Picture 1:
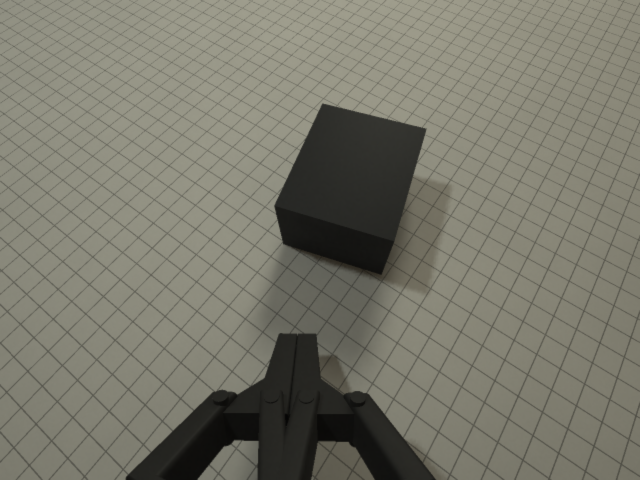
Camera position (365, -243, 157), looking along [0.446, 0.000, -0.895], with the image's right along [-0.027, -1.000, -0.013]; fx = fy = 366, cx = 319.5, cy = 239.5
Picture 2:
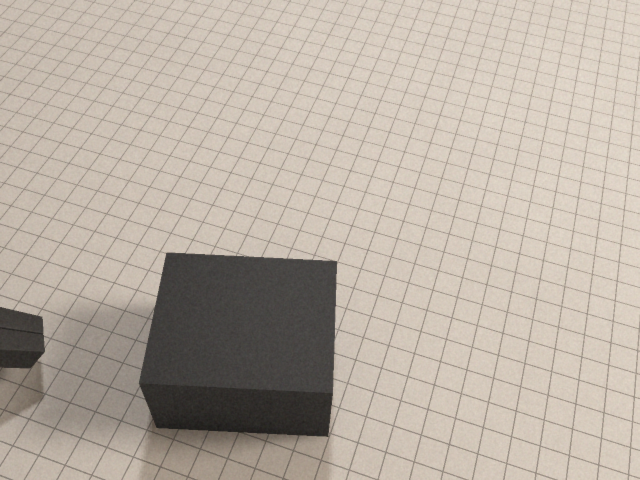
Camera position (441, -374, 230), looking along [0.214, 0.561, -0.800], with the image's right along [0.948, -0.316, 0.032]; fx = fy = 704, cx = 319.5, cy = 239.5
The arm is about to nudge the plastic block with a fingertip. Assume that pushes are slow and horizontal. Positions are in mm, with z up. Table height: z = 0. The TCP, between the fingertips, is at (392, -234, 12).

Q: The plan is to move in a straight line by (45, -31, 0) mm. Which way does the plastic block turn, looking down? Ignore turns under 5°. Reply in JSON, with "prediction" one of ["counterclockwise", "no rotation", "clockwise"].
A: {"prediction": "counterclockwise"}

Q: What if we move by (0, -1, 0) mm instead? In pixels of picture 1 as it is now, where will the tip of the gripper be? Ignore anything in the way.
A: (300, 345)

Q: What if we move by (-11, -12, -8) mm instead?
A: (329, 377)

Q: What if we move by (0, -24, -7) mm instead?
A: (358, 346)
